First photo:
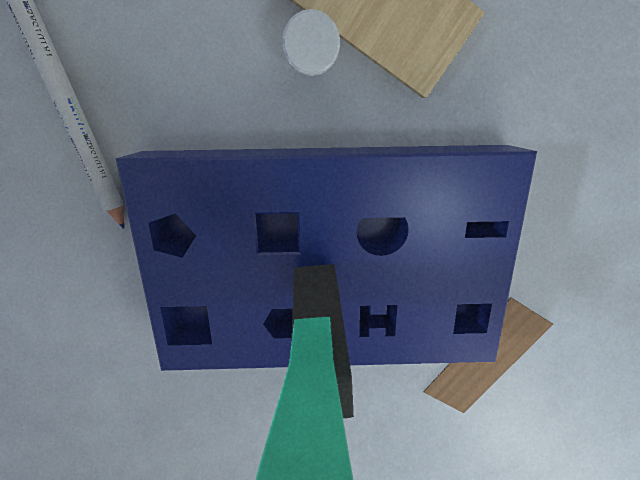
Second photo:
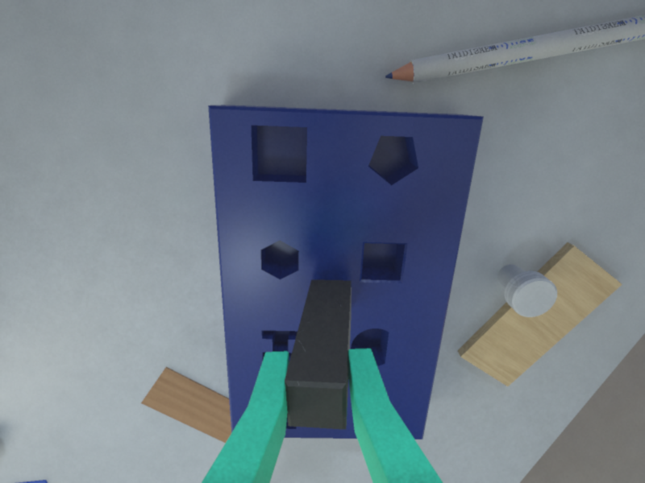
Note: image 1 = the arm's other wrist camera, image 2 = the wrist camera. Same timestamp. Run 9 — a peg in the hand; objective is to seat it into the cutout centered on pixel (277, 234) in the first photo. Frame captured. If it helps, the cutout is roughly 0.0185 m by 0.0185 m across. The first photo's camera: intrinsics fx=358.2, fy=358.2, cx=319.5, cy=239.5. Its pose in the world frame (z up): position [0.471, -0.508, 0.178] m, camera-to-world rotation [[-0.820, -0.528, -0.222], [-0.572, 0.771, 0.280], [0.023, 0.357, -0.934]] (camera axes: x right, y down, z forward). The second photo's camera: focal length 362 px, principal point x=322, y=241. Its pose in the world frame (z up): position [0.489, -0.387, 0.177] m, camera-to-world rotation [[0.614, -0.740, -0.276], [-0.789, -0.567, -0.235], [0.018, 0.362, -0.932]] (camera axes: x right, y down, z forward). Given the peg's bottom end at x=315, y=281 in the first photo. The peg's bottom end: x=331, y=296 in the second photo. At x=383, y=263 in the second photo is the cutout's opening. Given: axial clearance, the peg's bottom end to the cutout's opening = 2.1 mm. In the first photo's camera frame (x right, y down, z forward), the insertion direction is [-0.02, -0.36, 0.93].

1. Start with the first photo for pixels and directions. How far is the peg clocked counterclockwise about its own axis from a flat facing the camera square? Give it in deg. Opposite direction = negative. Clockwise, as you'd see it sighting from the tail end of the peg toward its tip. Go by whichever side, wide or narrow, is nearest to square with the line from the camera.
1.7

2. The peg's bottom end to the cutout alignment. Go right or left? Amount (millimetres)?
Left, 19.4 mm

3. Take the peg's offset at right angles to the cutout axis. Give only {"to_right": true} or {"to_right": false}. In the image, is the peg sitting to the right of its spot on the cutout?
{"to_right": true}

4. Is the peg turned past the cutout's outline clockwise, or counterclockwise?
counterclockwise

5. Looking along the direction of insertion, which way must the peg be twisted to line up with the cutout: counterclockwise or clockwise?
clockwise

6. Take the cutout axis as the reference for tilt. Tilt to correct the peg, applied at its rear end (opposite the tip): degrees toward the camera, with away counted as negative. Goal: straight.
6.4°

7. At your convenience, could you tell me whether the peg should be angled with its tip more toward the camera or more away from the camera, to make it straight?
Away

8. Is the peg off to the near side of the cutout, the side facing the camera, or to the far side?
far
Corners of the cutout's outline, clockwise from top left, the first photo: x=255, y=214, x=297, y=213, x=298, y=252, x=258, y=253
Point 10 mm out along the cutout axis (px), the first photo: x=275, y=242
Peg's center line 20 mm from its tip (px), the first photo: x=317, y=308
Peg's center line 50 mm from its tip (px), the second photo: x=320, y=371
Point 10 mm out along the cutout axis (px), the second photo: x=387, y=272
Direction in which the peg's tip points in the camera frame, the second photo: [0.10, -0.37, 0.92]
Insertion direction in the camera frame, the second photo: [-0.02, -0.36, 0.93]
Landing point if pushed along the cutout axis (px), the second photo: x=331, y=294
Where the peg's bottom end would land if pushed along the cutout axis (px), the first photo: x=315, y=279

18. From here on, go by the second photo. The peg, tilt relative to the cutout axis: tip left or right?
Right

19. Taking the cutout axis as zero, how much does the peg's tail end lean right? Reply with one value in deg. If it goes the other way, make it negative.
-6.6
